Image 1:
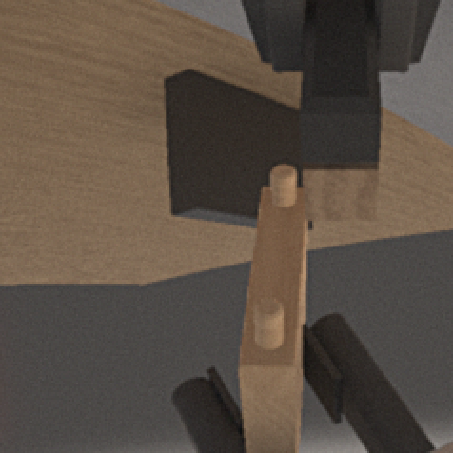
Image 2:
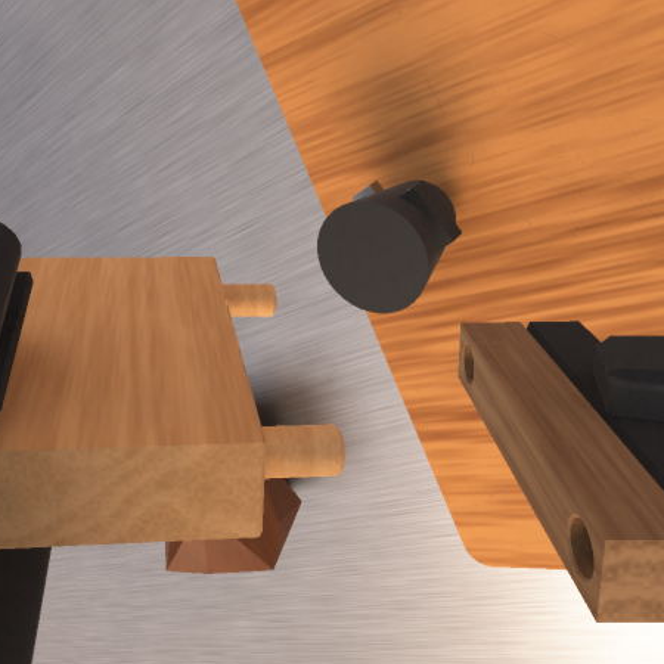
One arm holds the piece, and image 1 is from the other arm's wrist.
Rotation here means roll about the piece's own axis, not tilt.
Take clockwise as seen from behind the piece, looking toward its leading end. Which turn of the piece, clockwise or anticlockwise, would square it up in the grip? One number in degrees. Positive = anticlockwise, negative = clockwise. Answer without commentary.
-30
